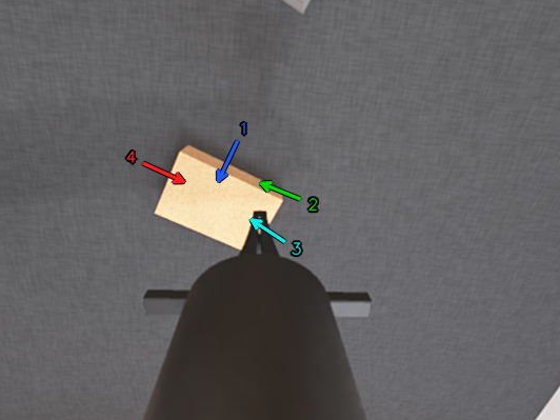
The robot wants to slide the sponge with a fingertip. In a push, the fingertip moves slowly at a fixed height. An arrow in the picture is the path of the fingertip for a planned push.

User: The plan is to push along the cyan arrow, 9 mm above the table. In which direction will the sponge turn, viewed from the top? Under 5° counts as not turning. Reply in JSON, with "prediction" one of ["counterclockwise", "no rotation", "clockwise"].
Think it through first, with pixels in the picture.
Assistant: The push goes from [284, 241] to [251, 220].
In the picture, it goes mostly left.
The center of mass is at [220, 200].
The push's line passes through the center of mass.
Pushing left, through the center of mass, slides it with almost no turn.
Answer: {"prediction": "no rotation"}
